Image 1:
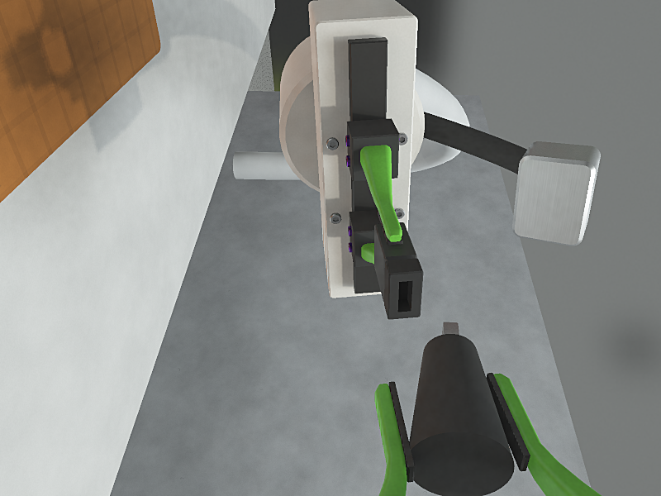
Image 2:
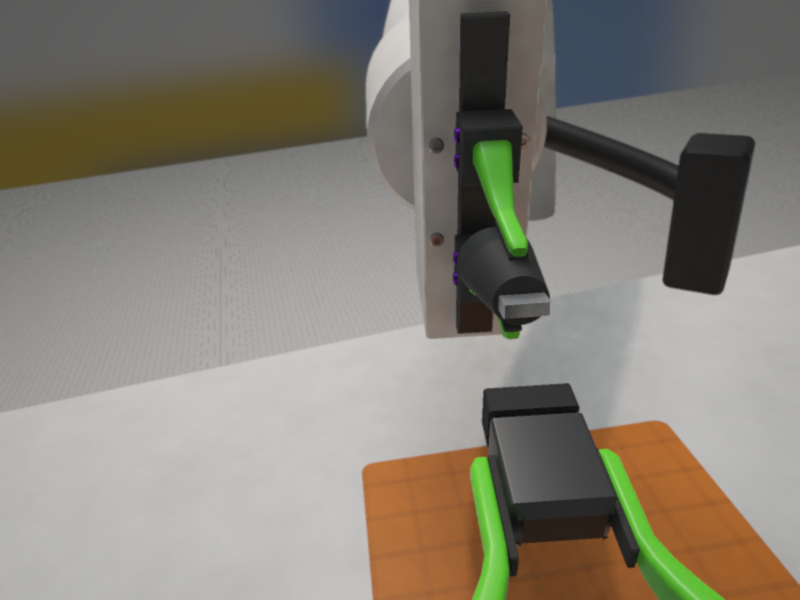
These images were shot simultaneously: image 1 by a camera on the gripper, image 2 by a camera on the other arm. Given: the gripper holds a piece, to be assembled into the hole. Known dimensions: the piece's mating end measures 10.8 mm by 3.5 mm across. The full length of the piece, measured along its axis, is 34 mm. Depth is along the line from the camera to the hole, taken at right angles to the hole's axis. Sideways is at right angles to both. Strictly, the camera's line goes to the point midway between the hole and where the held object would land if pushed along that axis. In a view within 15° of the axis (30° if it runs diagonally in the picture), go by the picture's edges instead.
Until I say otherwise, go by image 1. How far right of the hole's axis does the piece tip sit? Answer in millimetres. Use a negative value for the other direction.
7.2
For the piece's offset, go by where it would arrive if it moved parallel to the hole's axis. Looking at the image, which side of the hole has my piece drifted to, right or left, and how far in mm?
Right, 7.2 mm
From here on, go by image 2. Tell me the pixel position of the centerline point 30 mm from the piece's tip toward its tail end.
(499, 267)
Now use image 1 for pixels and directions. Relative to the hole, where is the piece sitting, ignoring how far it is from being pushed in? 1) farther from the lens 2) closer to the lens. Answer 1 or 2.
2
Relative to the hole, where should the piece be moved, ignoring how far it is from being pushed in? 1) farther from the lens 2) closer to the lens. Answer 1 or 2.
1
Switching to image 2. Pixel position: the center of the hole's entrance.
(524, 402)
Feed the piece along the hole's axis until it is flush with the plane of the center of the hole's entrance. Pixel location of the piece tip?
(554, 379)
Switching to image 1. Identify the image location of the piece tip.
(448, 337)
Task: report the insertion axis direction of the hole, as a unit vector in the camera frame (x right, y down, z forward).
[-0.08, -0.55, 0.83]
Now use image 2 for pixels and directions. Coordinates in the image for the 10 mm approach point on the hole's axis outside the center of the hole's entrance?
(514, 370)
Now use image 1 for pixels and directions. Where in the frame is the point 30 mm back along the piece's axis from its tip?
(457, 446)
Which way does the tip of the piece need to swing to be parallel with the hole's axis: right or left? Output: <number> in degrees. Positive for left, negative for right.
11.7
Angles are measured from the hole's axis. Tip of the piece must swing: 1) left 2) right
1
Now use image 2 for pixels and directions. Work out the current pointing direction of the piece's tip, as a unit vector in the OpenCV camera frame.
[0.06, 0.38, -0.92]
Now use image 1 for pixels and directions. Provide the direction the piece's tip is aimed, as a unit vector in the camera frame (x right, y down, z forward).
[0.13, -0.57, 0.81]
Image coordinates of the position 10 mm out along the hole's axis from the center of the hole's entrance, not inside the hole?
(412, 319)
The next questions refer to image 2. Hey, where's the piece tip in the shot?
(527, 310)
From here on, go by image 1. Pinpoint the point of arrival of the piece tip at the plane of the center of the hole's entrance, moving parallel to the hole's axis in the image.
(426, 280)
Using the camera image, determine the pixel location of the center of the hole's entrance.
(405, 296)
